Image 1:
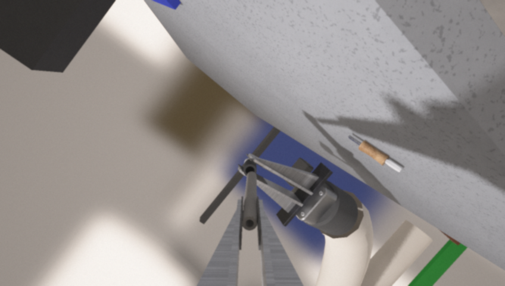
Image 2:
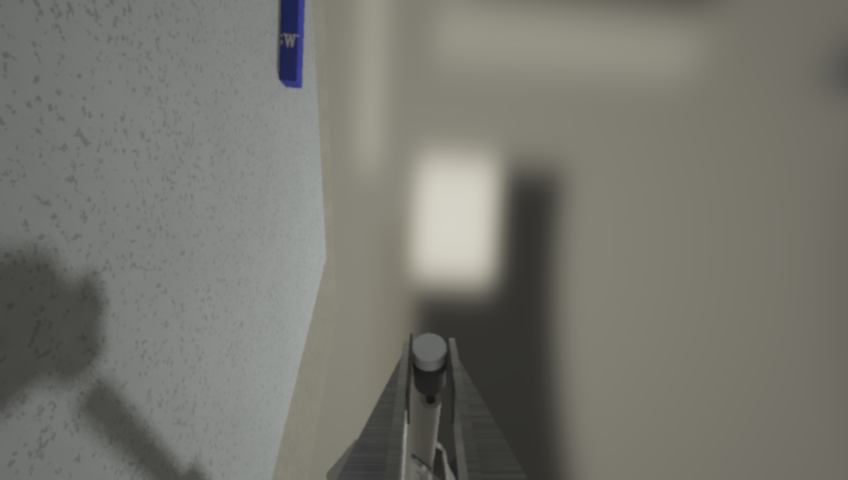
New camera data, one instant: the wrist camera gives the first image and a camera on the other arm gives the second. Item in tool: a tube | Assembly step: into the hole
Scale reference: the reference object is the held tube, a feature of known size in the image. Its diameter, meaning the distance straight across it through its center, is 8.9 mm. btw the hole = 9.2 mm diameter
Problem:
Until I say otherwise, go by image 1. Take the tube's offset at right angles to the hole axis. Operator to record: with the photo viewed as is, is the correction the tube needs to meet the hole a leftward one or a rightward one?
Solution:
Leftward

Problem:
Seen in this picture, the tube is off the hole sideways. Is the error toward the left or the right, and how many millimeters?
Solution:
Toward the right, 2 mm

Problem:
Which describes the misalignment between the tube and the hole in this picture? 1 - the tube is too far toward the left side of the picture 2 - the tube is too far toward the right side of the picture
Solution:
2

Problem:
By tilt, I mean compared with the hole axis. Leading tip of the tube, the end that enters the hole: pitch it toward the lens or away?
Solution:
Toward the lens

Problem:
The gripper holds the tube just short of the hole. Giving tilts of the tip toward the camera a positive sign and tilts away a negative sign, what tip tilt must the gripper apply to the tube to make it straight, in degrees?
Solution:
+3°

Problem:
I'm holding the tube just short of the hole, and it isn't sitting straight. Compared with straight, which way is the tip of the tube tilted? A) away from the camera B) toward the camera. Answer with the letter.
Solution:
A

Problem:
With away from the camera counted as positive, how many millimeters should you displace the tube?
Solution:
-2 mm
